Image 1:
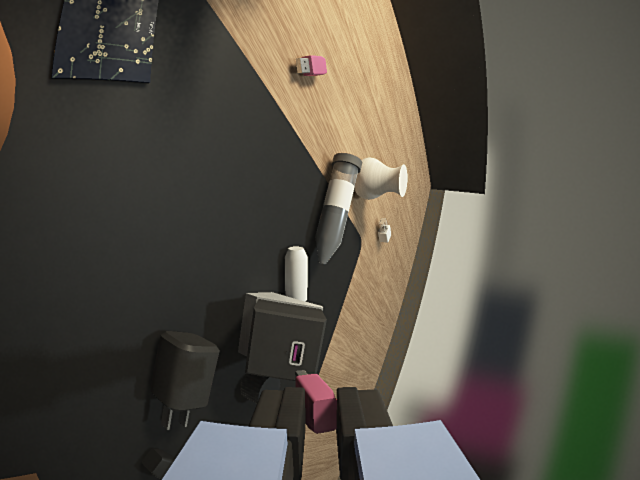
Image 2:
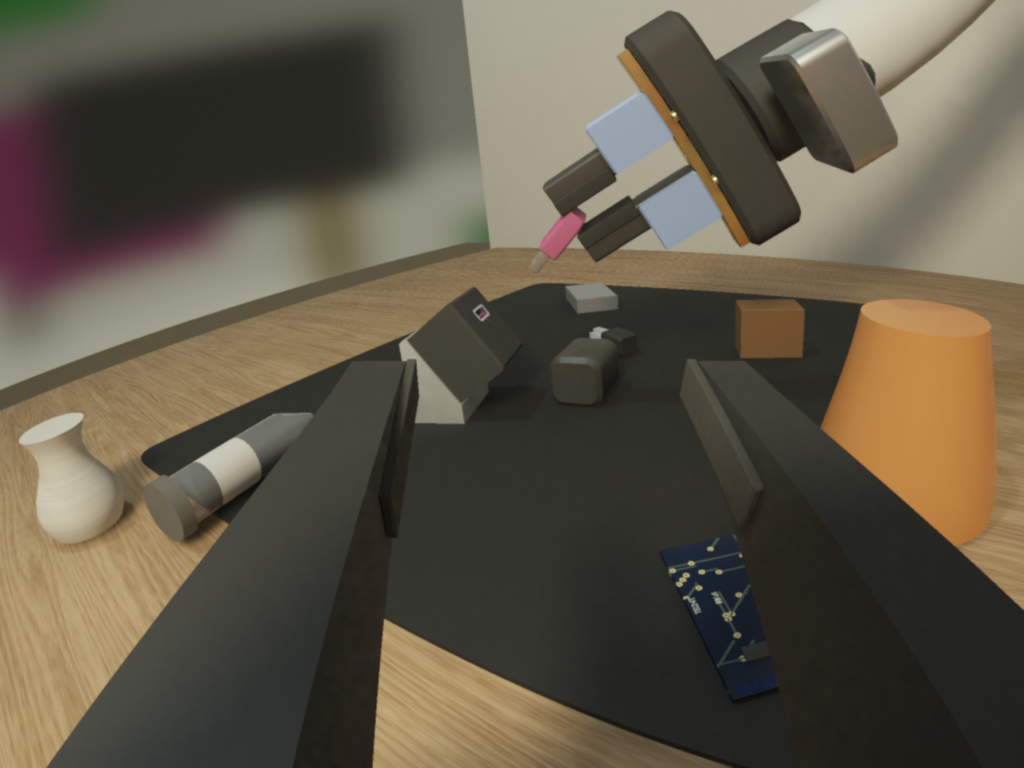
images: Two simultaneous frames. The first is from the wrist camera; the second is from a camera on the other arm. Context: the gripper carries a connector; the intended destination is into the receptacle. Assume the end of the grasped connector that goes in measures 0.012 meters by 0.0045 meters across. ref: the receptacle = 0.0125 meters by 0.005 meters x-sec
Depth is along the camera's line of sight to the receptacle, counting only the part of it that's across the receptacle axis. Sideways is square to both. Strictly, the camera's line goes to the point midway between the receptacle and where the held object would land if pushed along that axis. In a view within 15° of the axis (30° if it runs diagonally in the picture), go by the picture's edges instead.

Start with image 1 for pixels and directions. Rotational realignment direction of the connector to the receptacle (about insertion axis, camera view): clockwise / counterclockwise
clockwise
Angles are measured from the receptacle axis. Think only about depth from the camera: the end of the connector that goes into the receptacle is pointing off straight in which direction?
Away from the camera
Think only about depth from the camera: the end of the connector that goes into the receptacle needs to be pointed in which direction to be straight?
Toward the camera
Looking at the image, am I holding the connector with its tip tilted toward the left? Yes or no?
Yes
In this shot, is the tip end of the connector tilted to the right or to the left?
It's tilted to the left.
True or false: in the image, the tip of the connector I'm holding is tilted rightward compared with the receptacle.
False
